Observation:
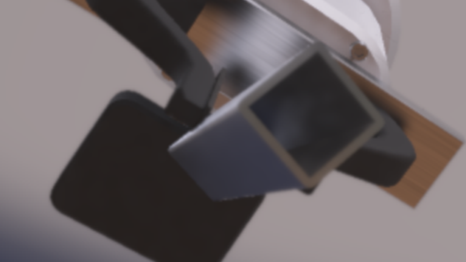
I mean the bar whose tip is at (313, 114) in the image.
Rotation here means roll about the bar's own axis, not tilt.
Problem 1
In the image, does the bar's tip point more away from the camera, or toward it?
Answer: toward
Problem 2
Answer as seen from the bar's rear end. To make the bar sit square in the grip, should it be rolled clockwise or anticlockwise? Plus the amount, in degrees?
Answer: clockwise, 19.0°
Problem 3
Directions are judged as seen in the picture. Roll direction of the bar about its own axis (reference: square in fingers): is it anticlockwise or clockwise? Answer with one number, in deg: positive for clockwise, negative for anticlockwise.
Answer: 19.0
